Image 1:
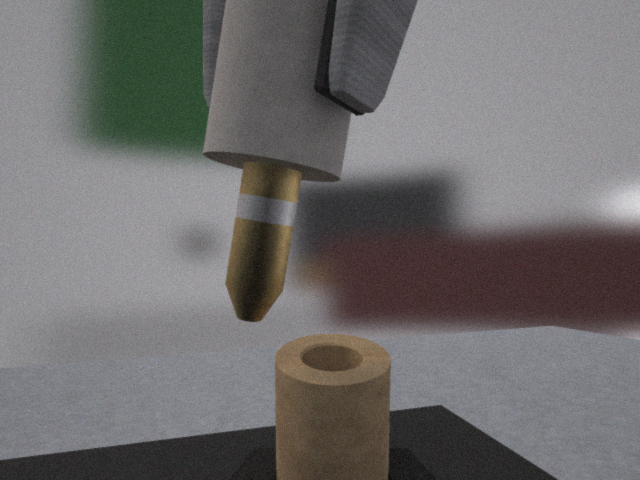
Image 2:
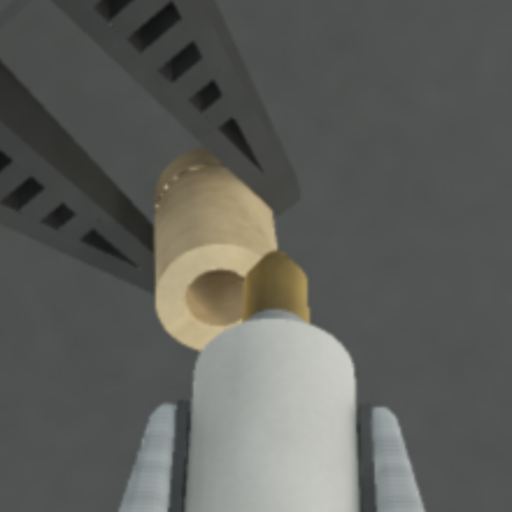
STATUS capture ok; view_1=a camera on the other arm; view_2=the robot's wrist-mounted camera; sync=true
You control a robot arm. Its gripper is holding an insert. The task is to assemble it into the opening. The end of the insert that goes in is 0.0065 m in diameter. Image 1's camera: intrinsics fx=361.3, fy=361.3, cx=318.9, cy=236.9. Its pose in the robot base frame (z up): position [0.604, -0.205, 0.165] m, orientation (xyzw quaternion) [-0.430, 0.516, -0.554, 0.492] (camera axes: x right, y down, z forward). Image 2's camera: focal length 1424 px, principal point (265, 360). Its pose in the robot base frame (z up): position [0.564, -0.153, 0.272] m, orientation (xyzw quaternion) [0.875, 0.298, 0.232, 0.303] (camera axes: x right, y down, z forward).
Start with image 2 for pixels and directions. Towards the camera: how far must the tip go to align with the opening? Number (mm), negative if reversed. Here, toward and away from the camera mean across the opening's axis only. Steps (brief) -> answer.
Image 2: tip at (275, 261), opening at (219, 299)
Image 1: tip at (249, 317), opening at (332, 355)
Let g be the gap along the axis, d the offset away from image 2's camera, and s the offset to the right in image 2
s ≈ 6.4 mm
In image 2 it looks -3.6 mm out along the axis: 0.54 g + 0.84 d - 0.03 s = -3.6
In image 1 it looks 3.9 mm out along the axis: 0.91 g + 0.35 d + 0.23 s = 3.9
Solving: g = 5.6 mm, d = -7.7 mm
Answer: -7.7
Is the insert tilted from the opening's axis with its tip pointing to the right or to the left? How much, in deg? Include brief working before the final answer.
Tip at (275, 261)
30 mm back along its center line: (272, 479)
If it were straight, that would be at (301, 439)
The difference has a component of 32.1 px to the left
At about 11.4 px/mm, that's 32.1 / 11.4 = 2.8 mm
Its back end leans asin(2.8 / 30) = 5° that way, so its tip points to the right
Answer: Right, 5°
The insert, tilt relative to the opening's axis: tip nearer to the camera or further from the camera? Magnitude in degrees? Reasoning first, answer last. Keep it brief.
Tip at (275, 261)
30 mm back along its center line: (272, 479)
If it were straight, that would be at (301, 439)
The difference has a component of 40.5 px further from the camera
At about 8.86 px/mm, that's 40.5 / 8.86 = 4.6 mm
Its back end leans asin(4.6 / 30) = 9° that way, so its tip points nearer to the camera
Answer: Nearer, 9°
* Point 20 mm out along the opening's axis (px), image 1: (333, 191)
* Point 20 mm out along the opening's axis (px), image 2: (228, 408)
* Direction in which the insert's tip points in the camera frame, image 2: [0.01, -0.70, 0.72]
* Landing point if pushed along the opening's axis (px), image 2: (272, 233)
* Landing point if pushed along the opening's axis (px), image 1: (250, 365)
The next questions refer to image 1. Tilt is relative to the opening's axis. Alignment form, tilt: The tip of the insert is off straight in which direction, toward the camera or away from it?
The tip is off straight by 3° toward the camera.
